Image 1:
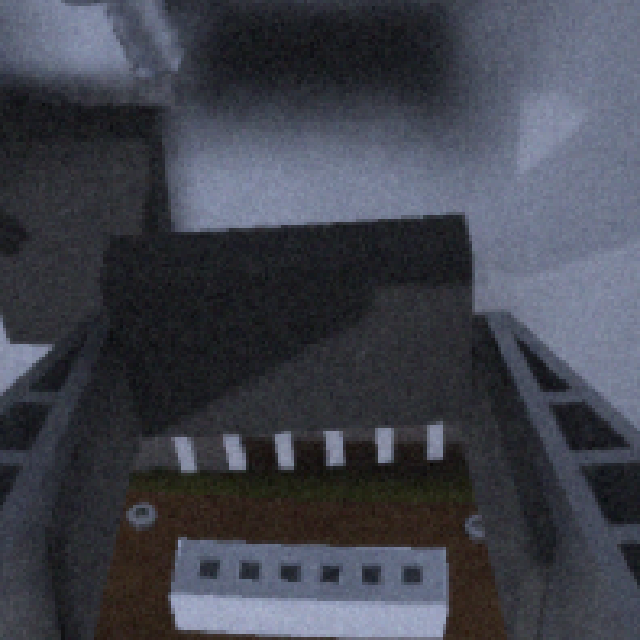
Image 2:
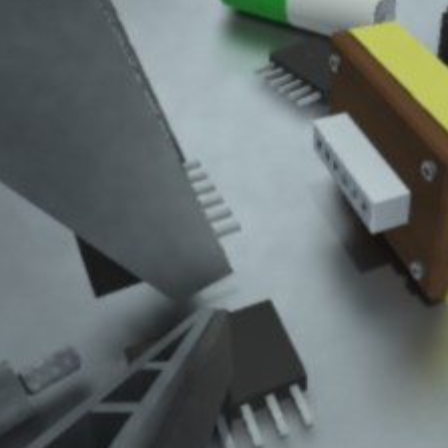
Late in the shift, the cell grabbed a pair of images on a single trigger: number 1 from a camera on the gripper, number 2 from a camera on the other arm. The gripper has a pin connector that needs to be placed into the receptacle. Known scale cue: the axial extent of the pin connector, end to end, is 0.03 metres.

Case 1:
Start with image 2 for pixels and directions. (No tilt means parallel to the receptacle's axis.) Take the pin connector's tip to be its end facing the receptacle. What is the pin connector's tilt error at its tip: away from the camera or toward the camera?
The tip is off by 3° away from the camera.

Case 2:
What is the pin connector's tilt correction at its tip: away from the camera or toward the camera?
The tip needs 3° toward the camera.

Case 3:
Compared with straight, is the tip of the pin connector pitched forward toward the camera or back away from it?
The tip is pitched back away from the camera.

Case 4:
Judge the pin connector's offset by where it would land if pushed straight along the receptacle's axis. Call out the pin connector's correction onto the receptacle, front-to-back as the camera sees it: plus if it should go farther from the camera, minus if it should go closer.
+2 mm

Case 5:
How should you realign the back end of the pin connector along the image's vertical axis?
Tilt it up

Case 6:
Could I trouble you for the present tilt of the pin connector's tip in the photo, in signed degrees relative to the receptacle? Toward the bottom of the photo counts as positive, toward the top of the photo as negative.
-3°

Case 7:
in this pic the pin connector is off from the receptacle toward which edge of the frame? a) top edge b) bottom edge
a

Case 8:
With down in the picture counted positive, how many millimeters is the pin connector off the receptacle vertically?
-3 mm
